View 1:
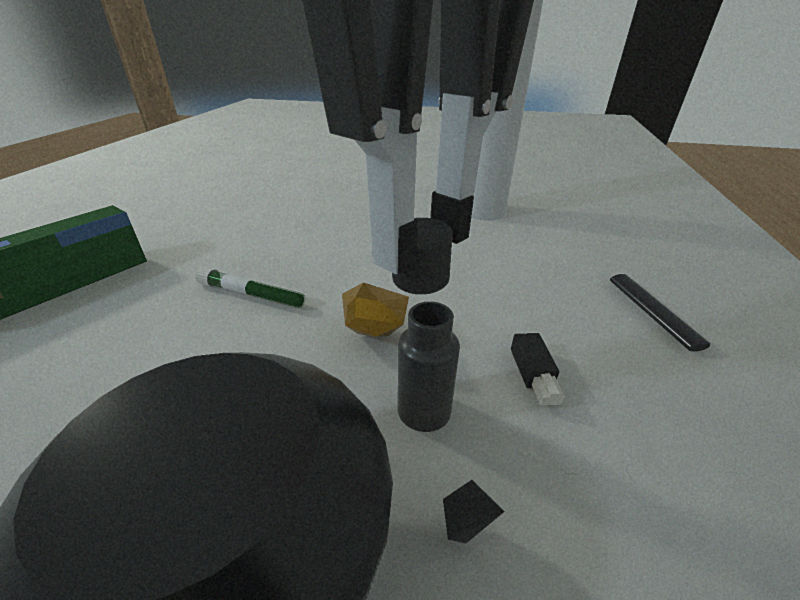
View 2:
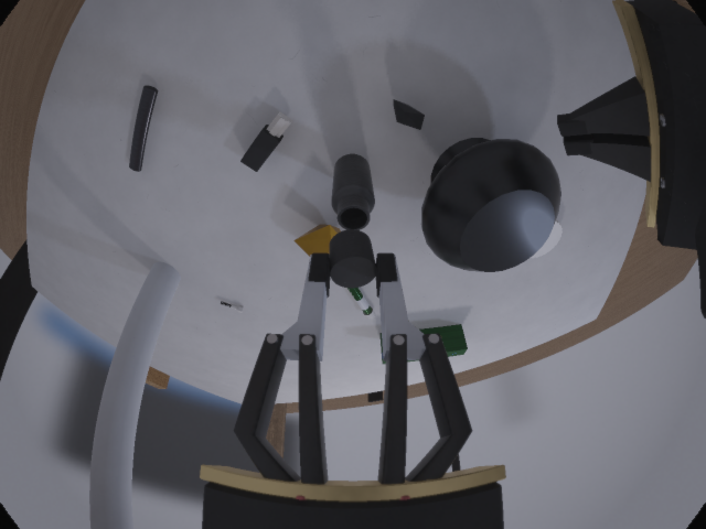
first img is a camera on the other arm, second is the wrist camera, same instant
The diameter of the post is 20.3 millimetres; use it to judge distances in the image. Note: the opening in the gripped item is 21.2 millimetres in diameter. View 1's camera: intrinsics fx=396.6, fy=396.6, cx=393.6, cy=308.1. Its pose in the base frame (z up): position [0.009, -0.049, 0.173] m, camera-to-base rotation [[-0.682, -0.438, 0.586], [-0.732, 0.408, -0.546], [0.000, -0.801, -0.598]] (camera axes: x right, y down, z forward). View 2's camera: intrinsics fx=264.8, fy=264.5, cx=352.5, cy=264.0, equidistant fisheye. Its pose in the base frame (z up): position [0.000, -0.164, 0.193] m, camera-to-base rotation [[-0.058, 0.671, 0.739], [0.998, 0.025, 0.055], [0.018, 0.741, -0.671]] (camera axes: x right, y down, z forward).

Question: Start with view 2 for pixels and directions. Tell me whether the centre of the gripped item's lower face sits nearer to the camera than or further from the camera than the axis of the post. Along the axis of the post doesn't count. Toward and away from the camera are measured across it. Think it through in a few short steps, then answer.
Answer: View 2: leading end at x=350, y=245, post at x=353, y=218
View 1: leading end at x=420, y=277, post at x=431, y=314
Let g be the gap along the axis, d the offset away from view 2's camera, and s the offset to the right in view 2
s ≈ -2.5 mm
In view 2 it looks 15.7 mm out along the axis: 0.62 g + 0.79 d + 0.01 s = 15.7
In view 1 it looks -5.5 mm across the axis (right is positive): -0.81 d - 0.59 s = -5.5
Solving: g = 14.4 mm, d = 8.6 mm
Answer: further
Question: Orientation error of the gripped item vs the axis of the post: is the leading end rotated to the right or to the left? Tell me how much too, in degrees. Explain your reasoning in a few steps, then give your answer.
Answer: Leading end at x=350, y=245
20 mm back along its center line: x=353, y=270
If it were straight, that would be at x=350, y=271
The difference has a component of 2.8 px to the right
At about 1.85 px/mm, that's 2.8 / 1.85 = 1.5 mm
Its back end leans asin(1.5 / 20) = 4° that way, so its leading end points to the left
Answer: left, 4°
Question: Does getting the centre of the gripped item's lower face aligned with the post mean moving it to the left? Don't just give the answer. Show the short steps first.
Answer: Leading end at x=350, y=245, post at x=353, y=218
Gap along the axis ≈ 14.4 mm
Pushed straight on, it lands at x=349, y=229
Its miss has a component of 4.0 px to the left
Scale that way ≈ 1.61 px/mm
Offset = 4.0 / 1.61 = 2.5 mm
Answer: no
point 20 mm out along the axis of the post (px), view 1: x=433, y=275
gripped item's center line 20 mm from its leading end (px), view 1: x=421, y=237
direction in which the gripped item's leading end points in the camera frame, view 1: [0.04, 0.76, 0.65]
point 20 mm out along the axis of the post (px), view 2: x=354, y=241
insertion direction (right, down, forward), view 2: [-0.02, -0.74, 0.67]
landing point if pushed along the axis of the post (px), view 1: x=419, y=303
